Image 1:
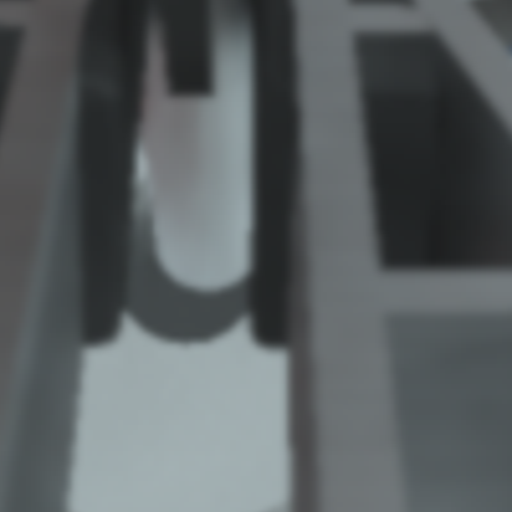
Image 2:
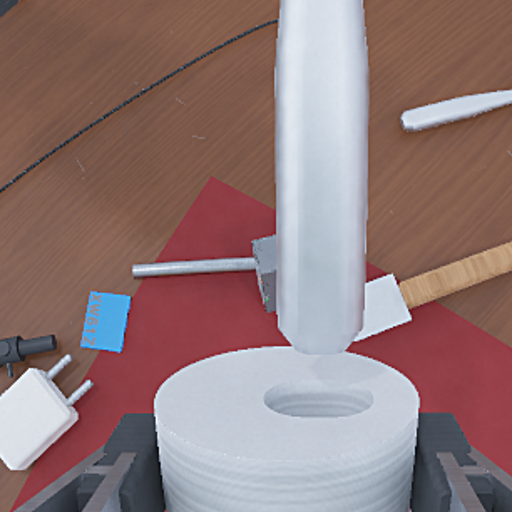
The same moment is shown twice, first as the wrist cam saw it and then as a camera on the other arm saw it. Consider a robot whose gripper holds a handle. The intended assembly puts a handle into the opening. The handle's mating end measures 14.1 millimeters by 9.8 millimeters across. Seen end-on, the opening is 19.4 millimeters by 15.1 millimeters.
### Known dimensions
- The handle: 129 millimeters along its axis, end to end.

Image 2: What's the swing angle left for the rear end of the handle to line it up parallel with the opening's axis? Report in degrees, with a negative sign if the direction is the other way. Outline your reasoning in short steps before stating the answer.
Leading end at (320, 348)
50 mm back along its center line: (321, 36)
If it were straight, that would be at (321, 36)
The difference has a component of 0.0 px right
At about 6.72 px/mm, that's 0.0 / 6.72 = 0.0 mm
Its rear end leans asin(0.0 / 50) = 0° that way
So: 0
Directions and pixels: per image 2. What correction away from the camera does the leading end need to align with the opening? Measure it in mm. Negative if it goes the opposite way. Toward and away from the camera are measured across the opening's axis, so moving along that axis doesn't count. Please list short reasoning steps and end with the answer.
Image 2: leading end at (320, 348), opening at (318, 397)
Image 1: leading end at (208, 227), opening at (187, 252)
Let g be the gap along the axis, d the offset away from image 2's camera, and s the offset to the right in image 2
s ≈ 0.2 mm
In image 2 it looks 8.2 mm out along the axis: 0.91 g + 0.43 d = 8.2
In image 1 it looks 2.1 mm across the axis (right is positive): -0.99 d + 0.13 s = 2.1
Solving: g = 10.0 mm, d = -2.1 mm
So: 2.1
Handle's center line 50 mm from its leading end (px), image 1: (203, 66)
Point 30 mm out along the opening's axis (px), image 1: (182, 175)
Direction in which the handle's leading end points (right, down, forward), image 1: [0.01, 0.46, 0.89]
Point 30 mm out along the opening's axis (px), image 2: (320, 226)
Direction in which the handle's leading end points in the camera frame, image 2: [0.00, 0.92, 0.40]
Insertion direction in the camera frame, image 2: [0.00, 0.92, 0.40]
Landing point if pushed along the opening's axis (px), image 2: (319, 403)
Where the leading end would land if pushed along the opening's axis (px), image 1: (208, 251)
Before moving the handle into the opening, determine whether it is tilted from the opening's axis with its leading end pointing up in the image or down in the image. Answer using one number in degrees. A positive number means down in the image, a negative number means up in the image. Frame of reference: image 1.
0
